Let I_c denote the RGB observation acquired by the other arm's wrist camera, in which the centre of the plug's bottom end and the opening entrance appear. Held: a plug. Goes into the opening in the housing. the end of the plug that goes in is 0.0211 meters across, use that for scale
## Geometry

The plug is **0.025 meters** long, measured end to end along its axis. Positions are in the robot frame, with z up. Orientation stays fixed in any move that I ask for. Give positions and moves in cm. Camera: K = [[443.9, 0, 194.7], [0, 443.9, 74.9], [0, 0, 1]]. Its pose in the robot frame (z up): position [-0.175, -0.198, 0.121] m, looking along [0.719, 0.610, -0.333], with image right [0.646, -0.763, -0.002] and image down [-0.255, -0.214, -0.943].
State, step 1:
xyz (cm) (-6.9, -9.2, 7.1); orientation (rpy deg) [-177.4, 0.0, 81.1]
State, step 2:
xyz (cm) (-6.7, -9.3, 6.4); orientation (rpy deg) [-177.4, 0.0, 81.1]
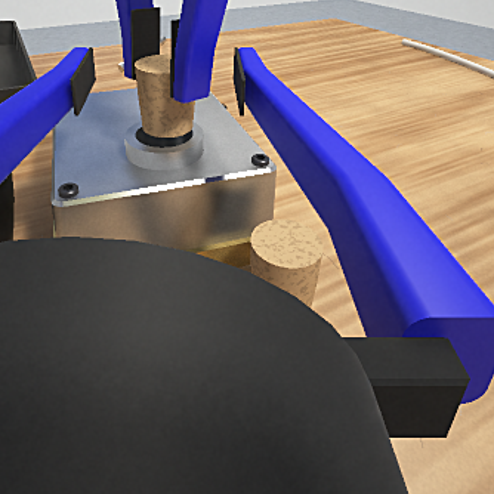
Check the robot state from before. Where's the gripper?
(-6.7, -9.3, 6.4)
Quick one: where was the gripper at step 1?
(-6.9, -9.2, 7.1)
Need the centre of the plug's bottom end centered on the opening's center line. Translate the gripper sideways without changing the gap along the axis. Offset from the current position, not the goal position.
(-0.2, 0.0, 0.0)
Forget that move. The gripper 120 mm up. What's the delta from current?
(0.0, 0.0, 12.0)
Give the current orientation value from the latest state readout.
[-177.4, 0.0, 81.1]
